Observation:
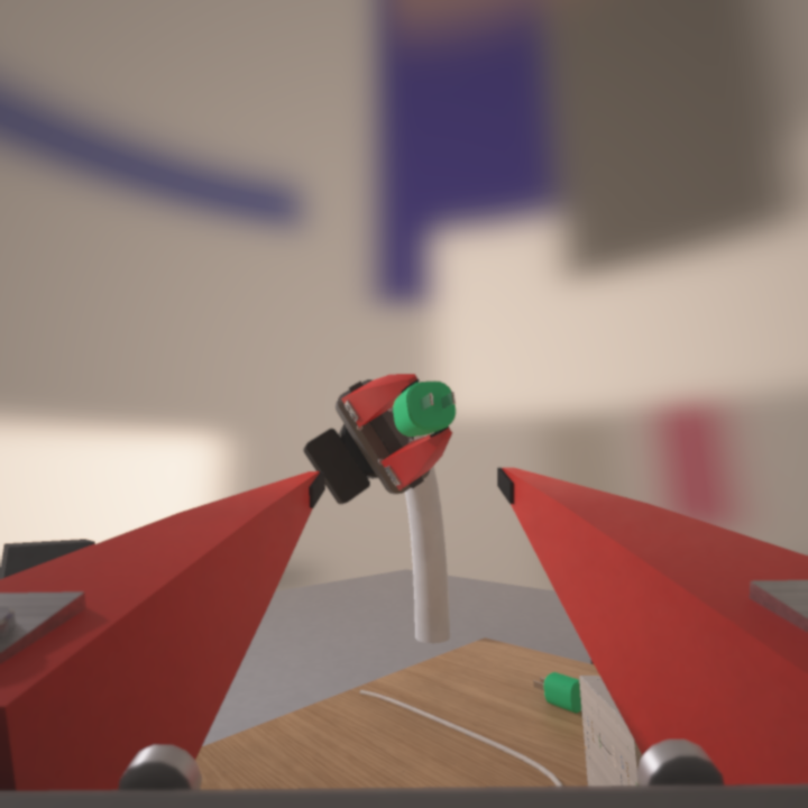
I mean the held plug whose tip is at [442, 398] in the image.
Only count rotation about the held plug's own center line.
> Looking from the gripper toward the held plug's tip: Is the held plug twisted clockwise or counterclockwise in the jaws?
Counterclockwise
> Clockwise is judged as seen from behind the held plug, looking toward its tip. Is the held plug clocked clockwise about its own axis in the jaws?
No
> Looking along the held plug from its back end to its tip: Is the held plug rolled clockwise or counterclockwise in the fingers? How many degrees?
26 degrees counterclockwise
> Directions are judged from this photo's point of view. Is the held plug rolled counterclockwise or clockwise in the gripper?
Clockwise
